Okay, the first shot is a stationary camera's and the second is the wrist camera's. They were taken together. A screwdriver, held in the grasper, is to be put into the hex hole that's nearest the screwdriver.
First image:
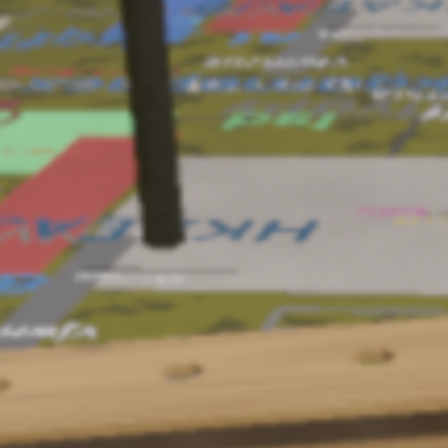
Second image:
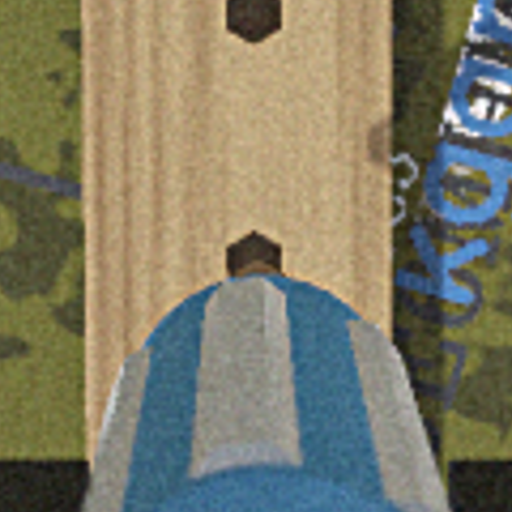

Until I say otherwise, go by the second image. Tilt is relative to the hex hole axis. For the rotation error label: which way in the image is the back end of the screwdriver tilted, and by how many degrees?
Left, 2°
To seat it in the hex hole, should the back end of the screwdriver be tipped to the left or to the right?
right
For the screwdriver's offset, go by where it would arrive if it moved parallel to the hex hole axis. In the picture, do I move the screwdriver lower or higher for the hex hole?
Move it lower in the picture.
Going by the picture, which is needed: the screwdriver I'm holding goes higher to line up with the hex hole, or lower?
lower
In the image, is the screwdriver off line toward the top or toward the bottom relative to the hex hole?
Toward the top
